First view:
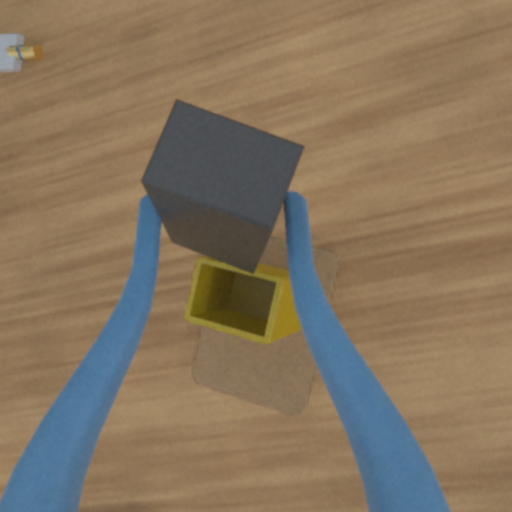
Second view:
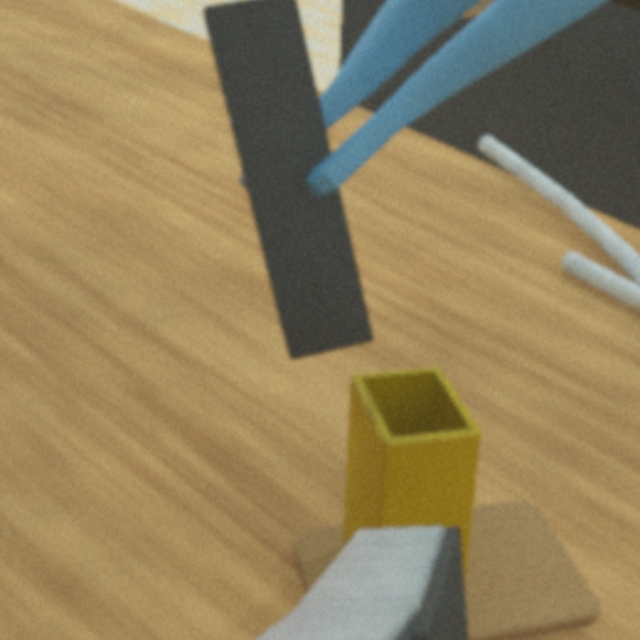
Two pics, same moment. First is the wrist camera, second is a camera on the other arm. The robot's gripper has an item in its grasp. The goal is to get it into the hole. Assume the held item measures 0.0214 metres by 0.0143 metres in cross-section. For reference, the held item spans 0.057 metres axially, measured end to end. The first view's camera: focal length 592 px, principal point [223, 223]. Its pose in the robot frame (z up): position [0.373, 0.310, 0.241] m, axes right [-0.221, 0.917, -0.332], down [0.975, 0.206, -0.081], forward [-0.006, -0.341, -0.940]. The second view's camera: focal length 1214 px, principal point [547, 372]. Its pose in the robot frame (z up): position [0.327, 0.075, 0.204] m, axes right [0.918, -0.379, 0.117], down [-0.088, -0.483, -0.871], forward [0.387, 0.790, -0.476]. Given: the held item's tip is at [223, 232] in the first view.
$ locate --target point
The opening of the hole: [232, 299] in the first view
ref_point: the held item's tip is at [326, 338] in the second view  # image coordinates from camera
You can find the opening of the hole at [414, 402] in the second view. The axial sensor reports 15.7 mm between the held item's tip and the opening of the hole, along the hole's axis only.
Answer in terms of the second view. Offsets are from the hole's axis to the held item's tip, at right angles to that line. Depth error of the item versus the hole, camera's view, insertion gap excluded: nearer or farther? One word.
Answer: nearer
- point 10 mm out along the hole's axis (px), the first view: [219, 300]
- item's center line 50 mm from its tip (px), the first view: [223, 175]
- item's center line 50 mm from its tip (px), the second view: [257, 47]
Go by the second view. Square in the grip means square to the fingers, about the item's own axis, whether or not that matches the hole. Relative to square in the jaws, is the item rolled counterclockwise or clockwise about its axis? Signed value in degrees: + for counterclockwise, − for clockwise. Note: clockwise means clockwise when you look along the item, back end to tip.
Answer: -21
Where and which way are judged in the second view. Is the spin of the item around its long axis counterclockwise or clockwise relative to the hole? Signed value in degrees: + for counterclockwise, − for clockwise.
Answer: -7
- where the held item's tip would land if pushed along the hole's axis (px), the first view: [242, 235]
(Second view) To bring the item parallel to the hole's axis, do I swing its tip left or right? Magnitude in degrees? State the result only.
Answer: left, 15°
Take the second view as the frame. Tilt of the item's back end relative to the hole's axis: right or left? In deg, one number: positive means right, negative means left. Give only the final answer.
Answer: -15
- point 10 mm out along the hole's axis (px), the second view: [417, 355]
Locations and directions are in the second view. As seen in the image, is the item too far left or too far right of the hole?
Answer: Too far left
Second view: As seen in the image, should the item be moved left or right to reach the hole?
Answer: Right
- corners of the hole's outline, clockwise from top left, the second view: [360, 377], [434, 370], [471, 428], [392, 437]
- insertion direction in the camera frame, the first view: [0.33, 0.08, 0.94]
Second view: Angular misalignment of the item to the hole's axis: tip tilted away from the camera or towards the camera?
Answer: towards
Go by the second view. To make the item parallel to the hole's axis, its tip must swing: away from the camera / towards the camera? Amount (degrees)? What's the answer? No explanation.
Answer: away, 14°
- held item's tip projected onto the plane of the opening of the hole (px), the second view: [324, 415]
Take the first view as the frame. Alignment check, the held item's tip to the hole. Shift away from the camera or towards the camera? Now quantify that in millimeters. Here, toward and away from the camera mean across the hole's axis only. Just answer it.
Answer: away, 2.3 mm
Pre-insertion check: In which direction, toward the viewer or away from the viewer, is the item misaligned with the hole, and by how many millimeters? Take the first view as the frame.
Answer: Toward the viewer, 2.3 mm
